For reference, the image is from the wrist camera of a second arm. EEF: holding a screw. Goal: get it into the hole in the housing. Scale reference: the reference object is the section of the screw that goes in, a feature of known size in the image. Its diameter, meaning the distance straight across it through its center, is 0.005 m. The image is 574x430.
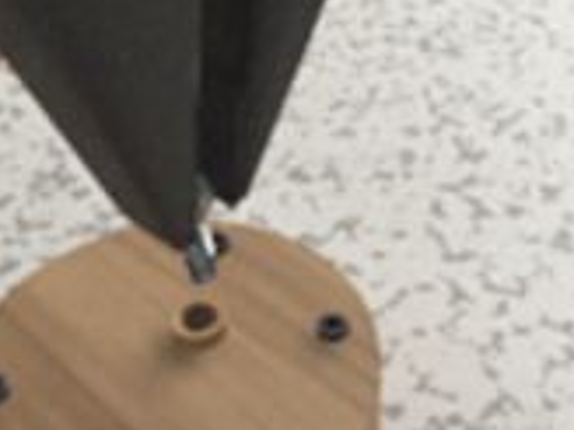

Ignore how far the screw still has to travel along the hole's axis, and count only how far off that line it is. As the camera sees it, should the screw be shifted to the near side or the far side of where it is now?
the far side
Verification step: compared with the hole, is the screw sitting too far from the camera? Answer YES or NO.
NO
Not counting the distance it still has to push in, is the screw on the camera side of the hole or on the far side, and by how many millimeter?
On the camera side, 1.8 mm.
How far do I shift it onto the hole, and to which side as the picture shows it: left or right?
1.8 mm to the left
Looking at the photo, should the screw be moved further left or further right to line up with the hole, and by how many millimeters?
Further left, 1.8 mm
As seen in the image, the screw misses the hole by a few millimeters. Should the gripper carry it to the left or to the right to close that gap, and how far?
To the left, 1.8 mm
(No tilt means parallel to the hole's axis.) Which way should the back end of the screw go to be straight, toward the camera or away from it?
Away from the camera, by 20°.
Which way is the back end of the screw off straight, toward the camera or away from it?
Toward the camera, by 20°.
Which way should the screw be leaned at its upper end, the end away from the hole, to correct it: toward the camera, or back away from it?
Back away from it
